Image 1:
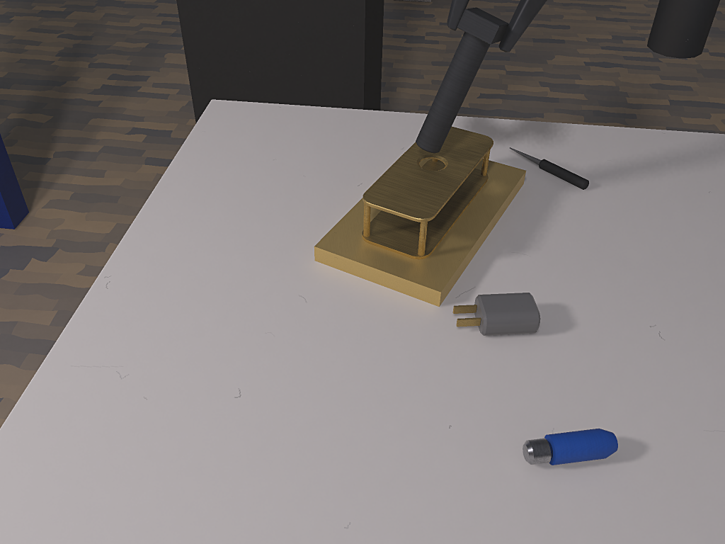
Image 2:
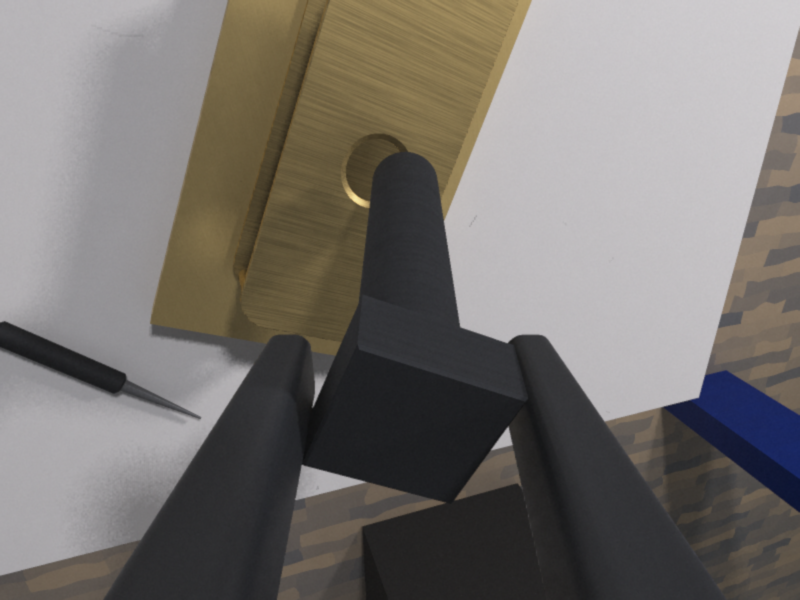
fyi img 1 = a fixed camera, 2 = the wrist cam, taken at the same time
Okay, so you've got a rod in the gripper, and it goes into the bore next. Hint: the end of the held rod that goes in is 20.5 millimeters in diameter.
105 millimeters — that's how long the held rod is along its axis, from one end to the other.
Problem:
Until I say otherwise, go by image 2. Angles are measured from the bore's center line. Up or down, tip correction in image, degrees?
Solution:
Down 8.3°
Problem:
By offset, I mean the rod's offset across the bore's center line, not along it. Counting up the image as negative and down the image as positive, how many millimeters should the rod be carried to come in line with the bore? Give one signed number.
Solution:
-1.1 mm
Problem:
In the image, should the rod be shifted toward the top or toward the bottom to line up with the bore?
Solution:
Toward the top
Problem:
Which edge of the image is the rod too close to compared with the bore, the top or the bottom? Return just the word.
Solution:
bottom
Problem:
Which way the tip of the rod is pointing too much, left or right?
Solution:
It points too much to the right.
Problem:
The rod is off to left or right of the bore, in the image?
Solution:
Right
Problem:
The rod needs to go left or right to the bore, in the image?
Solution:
Left
